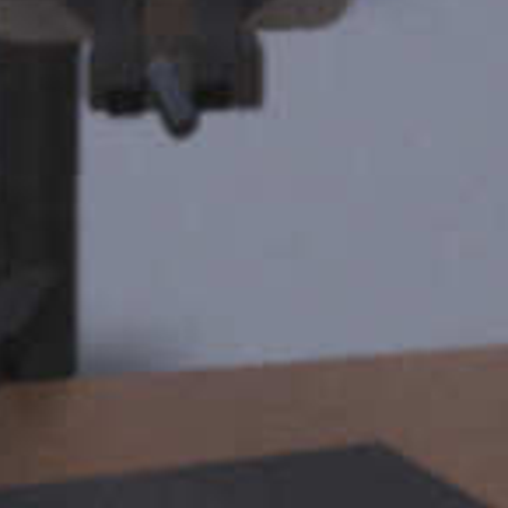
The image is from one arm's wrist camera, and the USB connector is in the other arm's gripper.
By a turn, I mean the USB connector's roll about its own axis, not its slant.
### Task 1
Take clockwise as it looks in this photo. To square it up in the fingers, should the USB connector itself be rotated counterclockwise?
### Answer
no
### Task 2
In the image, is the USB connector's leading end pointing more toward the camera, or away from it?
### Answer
toward
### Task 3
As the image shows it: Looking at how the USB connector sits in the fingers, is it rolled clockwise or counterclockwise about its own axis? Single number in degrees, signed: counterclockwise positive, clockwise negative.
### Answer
+23
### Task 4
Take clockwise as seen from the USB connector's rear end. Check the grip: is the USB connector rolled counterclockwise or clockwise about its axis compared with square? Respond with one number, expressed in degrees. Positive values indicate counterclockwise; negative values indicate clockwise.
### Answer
-23
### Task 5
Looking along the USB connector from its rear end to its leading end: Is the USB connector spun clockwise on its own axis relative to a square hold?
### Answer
yes
